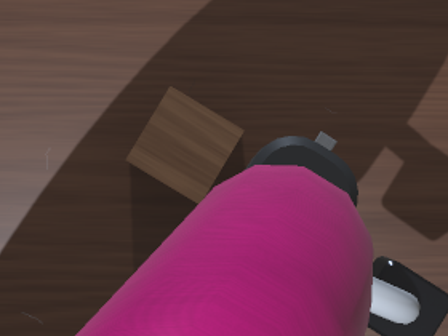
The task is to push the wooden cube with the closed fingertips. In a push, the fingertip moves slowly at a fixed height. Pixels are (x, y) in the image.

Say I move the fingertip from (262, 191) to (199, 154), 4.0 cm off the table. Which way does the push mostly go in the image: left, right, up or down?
left

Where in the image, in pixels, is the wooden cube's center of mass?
(185, 146)

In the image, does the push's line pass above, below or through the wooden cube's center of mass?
Through it

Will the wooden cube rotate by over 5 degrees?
No.
